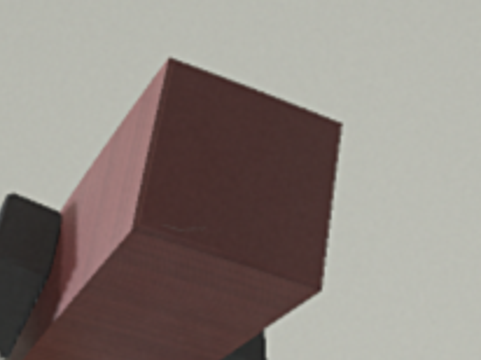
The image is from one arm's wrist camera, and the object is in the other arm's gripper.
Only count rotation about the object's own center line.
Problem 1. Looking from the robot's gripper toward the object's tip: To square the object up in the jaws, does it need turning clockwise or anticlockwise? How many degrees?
7° anticlockwise
